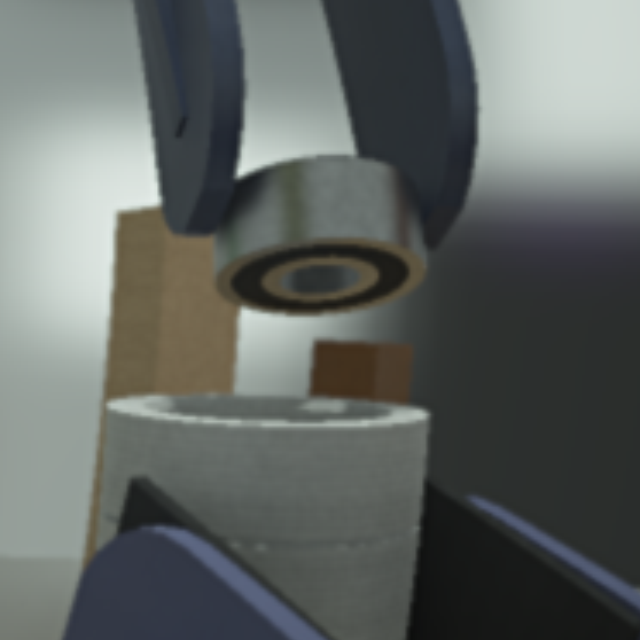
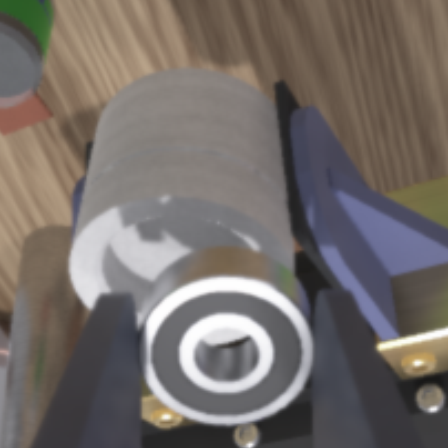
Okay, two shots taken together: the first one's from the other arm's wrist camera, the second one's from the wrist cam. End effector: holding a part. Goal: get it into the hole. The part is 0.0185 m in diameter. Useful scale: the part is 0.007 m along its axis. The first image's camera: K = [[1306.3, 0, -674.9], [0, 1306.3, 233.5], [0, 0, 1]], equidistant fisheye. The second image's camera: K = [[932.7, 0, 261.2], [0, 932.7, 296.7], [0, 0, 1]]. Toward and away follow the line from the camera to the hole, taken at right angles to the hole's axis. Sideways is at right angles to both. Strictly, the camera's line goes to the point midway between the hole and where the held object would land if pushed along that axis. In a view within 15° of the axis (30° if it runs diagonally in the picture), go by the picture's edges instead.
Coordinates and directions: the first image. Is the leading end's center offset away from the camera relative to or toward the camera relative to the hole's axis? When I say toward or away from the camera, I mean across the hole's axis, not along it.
away
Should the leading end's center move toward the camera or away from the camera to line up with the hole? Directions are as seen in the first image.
toward
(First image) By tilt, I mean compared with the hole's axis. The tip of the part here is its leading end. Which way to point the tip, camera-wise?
Away from the camera.
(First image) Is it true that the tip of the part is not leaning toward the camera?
No
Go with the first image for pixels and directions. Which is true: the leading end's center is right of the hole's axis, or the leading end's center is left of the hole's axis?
right
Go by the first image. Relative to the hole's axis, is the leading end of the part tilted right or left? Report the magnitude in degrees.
right, 3°
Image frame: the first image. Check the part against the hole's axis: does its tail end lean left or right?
left
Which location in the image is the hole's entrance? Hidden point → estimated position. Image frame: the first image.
(267, 408)
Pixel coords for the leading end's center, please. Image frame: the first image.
(320, 279)
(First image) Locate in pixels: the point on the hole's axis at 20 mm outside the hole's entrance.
(270, 145)
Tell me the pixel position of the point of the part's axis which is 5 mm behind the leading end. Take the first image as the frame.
(316, 221)
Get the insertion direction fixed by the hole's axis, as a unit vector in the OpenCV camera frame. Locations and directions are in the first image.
[-0.02, 1.00, -0.03]
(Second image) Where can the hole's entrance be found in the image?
(181, 278)
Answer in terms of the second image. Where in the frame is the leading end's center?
(226, 321)
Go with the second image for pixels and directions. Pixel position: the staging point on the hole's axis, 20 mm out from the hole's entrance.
(167, 419)
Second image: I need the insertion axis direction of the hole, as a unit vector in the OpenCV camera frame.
[0.02, -0.76, 0.65]
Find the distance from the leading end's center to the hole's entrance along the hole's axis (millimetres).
9.8 mm
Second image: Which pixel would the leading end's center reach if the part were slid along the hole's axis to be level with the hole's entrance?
(229, 255)
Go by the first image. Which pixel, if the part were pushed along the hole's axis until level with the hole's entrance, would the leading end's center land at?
(316, 404)
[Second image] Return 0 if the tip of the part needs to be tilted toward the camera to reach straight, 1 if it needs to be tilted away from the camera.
0
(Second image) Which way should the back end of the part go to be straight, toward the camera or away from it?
Away from the camera, by 19°.
